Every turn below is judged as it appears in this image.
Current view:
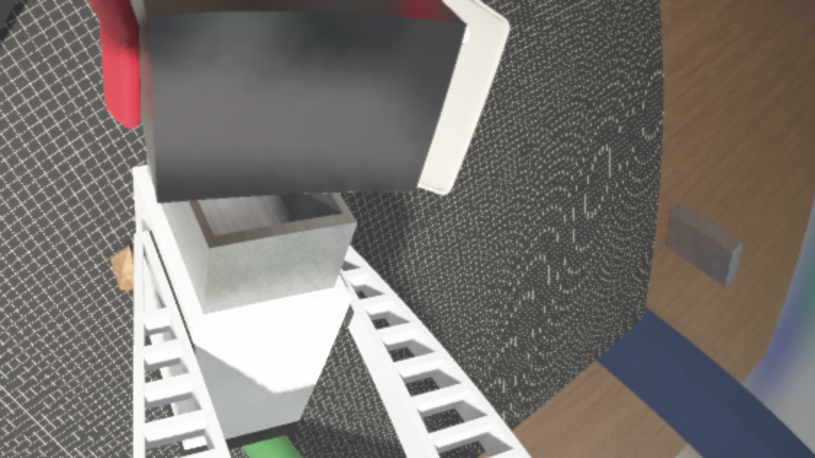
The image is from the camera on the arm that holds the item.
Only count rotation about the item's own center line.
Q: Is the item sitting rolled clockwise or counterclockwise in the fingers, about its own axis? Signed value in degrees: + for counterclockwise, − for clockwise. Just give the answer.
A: -30
